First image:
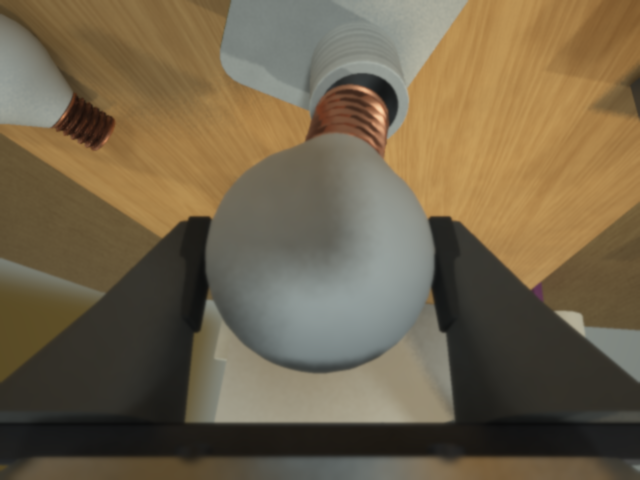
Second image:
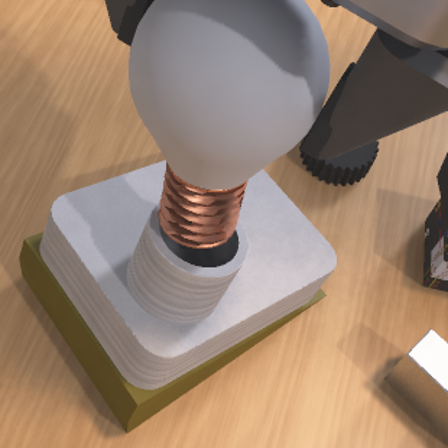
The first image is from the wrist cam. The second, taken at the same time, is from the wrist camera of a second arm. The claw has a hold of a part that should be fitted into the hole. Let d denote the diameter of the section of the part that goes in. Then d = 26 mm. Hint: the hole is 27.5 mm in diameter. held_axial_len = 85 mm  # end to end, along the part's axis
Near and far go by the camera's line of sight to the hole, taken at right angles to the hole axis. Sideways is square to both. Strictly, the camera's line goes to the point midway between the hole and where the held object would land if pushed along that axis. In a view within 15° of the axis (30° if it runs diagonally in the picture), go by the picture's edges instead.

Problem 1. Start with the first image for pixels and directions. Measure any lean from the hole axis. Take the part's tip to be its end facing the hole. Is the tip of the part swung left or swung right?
It's swung right.
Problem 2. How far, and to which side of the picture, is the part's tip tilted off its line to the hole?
11° to the right
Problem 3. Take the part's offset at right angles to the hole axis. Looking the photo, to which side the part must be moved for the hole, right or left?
Right
